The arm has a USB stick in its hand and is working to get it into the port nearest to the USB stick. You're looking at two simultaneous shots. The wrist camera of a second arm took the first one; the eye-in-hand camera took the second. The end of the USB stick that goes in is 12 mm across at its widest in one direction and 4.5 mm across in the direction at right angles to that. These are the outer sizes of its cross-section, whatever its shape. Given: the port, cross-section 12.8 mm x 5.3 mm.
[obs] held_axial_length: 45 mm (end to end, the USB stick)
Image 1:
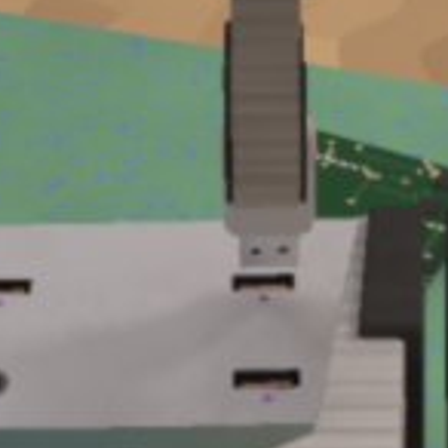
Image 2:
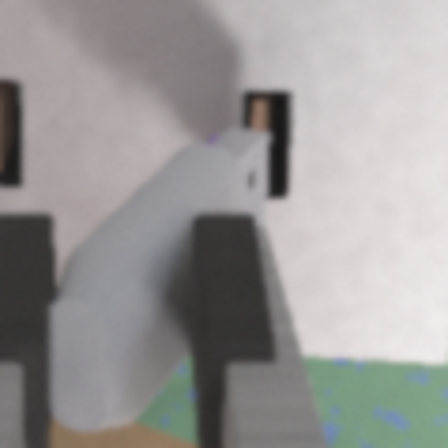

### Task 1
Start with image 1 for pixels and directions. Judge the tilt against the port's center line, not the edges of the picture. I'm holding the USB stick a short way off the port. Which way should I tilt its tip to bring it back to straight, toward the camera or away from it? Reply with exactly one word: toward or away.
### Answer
toward

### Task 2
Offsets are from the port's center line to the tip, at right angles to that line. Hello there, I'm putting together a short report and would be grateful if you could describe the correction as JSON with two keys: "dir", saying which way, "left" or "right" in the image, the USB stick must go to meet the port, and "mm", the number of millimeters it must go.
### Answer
{"dir": "left", "mm": 1.4}

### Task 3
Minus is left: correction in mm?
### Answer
-1.4 mm

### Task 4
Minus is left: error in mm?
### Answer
1.4 mm

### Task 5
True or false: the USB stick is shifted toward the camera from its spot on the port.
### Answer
True
